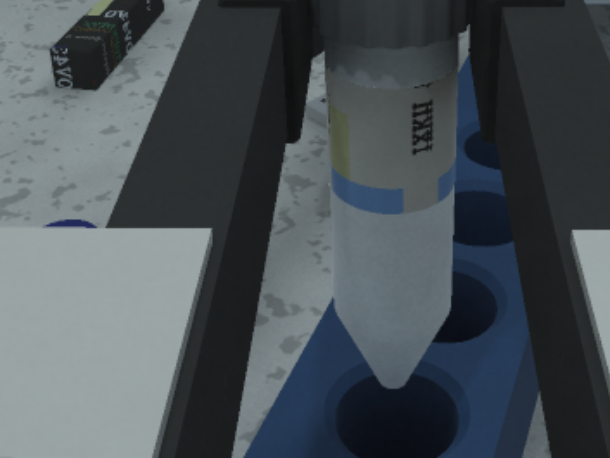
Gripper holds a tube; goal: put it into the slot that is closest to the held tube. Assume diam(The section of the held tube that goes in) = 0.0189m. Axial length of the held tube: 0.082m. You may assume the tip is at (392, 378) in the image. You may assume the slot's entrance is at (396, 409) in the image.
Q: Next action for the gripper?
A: It's lined up and straight, so slide it straight in.
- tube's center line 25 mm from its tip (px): (392, 260)
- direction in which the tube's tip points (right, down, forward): [0.01, 0.89, 0.45]
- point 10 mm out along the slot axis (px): (397, 365)
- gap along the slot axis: 6.5 mm
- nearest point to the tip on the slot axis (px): (397, 381)
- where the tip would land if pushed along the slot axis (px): (392, 406)
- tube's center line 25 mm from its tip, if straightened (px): (393, 260)
